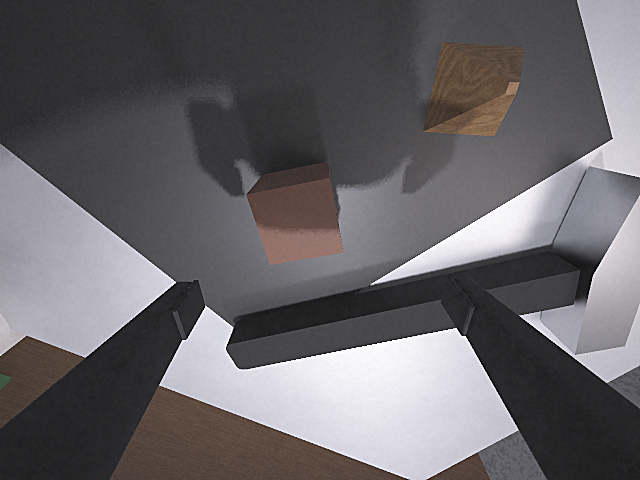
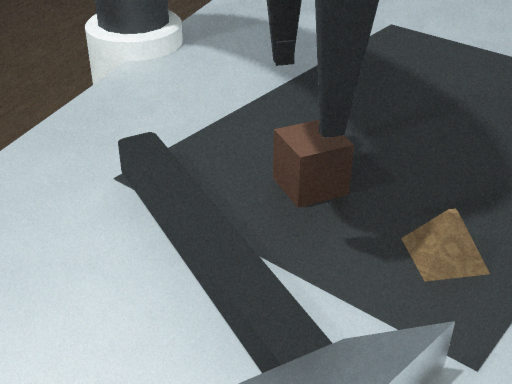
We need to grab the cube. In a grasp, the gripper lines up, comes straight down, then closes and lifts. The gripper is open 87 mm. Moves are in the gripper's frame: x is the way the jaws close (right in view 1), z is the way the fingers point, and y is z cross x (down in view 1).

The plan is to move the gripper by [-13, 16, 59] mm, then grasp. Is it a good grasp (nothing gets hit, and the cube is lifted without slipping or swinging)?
No
